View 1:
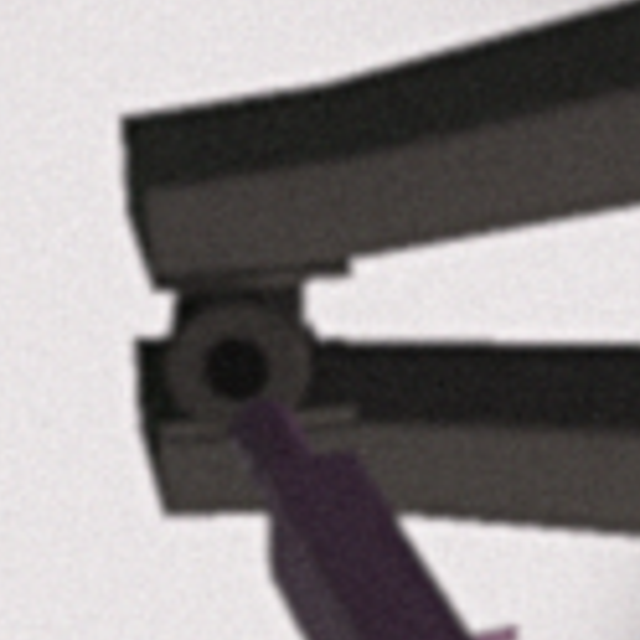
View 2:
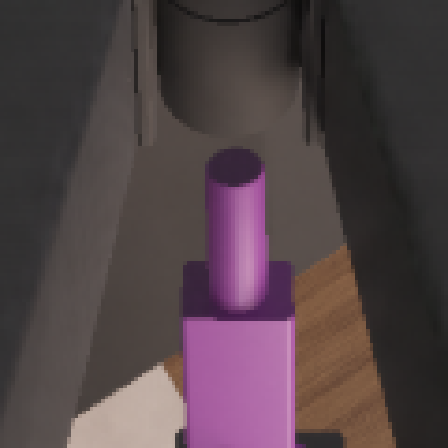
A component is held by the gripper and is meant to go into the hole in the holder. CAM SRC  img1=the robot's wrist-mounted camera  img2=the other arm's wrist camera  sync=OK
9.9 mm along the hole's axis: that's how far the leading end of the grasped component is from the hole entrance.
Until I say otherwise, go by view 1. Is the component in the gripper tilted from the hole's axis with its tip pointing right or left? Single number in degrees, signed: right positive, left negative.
-16

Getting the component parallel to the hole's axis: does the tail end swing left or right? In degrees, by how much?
Left, 16 degrees
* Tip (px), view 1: (261, 427)
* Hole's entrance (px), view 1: (235, 369)
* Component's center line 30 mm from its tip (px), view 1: (370, 614)
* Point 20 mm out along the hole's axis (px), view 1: (227, 478)
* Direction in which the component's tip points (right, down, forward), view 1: [-0.33, -0.51, 0.80]
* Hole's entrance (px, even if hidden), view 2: (228, 80)
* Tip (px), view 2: (234, 166)
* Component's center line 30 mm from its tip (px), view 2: (240, 402)
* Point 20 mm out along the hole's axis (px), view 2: (228, 203)
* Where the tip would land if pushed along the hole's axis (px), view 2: (235, 103)
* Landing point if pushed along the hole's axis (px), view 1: (263, 376)

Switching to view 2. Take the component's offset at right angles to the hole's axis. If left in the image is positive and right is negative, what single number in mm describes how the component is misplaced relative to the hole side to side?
-1 mm
